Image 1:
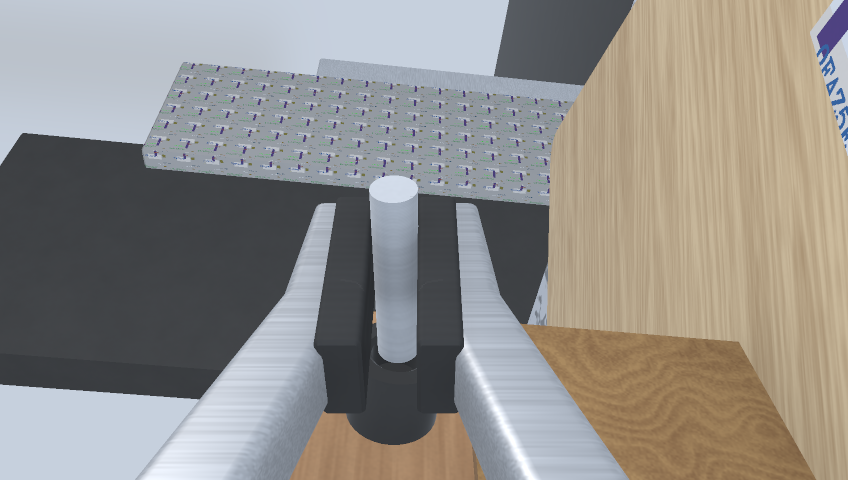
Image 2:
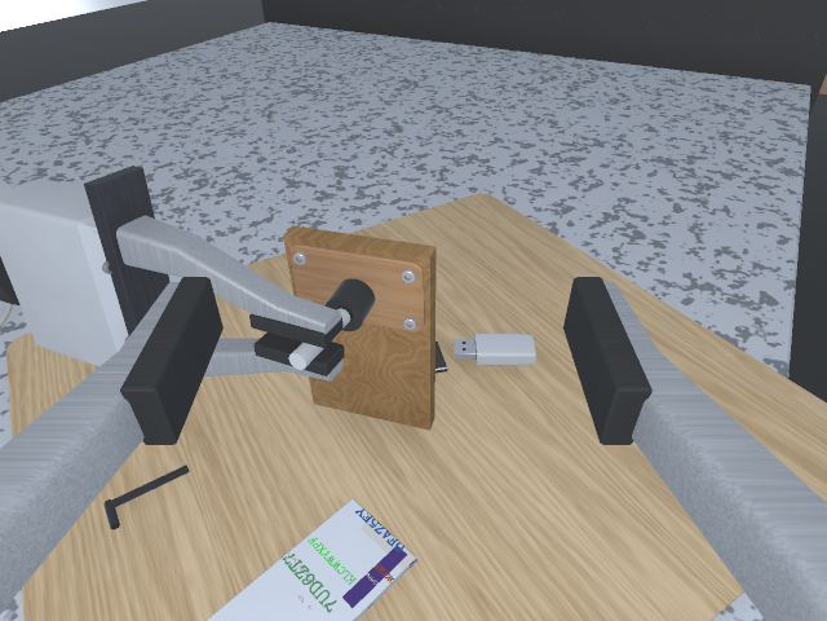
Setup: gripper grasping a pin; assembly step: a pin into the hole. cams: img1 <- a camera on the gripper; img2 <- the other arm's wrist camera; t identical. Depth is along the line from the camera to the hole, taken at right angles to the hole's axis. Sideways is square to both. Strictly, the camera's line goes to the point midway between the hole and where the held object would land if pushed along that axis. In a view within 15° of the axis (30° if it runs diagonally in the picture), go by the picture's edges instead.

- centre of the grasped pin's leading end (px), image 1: (398, 347)
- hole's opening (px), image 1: (398, 350)
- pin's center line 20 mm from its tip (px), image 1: (395, 254)
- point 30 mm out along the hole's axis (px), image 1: (416, 193)
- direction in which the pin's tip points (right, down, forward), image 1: [0.00, 0.79, 0.62]
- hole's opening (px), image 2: (343, 315)
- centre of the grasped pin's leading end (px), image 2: (342, 316)
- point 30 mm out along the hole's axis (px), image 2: (310, 366)
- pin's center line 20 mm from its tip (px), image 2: (315, 343)
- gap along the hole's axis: 1 mm
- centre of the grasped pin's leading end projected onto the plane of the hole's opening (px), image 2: (343, 315)
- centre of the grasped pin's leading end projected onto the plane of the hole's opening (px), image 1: (398, 350)
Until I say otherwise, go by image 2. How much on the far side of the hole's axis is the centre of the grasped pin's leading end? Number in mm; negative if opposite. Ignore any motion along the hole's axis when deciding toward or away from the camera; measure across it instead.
0
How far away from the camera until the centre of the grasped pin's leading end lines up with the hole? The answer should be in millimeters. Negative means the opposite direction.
0
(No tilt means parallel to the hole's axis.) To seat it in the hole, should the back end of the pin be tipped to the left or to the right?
right
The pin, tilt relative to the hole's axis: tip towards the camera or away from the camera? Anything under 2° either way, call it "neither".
away
